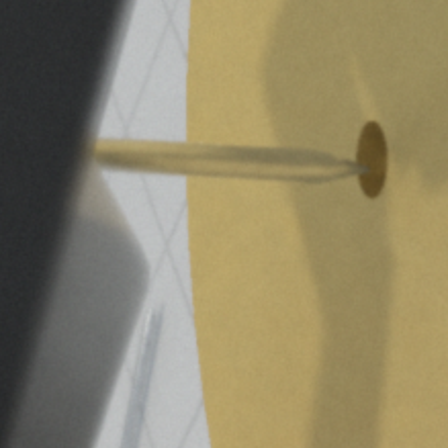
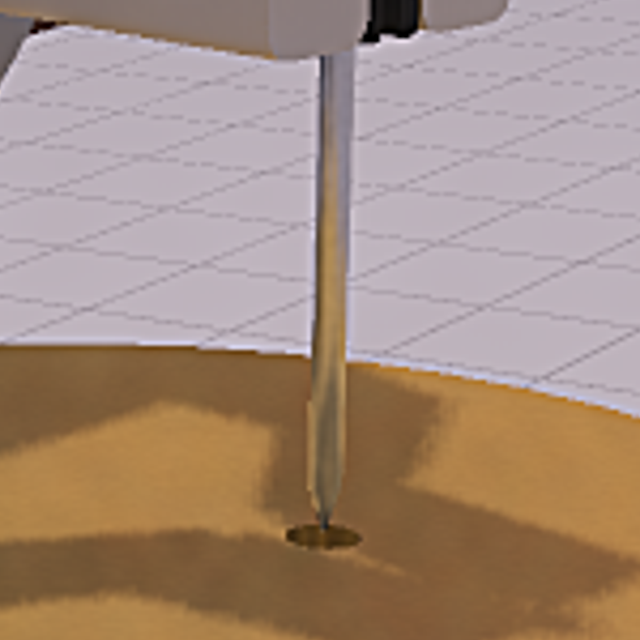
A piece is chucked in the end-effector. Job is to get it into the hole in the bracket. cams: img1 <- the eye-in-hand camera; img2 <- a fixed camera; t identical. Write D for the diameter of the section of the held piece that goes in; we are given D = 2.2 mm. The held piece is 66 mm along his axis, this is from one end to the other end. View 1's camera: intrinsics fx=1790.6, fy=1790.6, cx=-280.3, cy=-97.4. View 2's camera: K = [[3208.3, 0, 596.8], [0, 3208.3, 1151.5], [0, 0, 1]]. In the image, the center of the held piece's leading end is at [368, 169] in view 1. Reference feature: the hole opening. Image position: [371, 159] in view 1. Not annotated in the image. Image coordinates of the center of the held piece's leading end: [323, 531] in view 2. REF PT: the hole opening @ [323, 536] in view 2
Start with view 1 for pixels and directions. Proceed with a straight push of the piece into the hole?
Yes. It's lined up and straight, so slide it straight in.
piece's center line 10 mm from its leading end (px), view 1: [212, 160]
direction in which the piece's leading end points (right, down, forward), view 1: [1.00, 0.06, 0.04]
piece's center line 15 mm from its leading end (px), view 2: [330, 301]
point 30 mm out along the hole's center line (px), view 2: [338, 57]
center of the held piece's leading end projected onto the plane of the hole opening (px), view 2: [323, 533]
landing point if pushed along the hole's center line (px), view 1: [370, 169]
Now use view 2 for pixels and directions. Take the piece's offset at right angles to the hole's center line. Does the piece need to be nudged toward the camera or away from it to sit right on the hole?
Toward it
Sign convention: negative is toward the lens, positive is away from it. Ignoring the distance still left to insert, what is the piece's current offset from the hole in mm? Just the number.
0.7
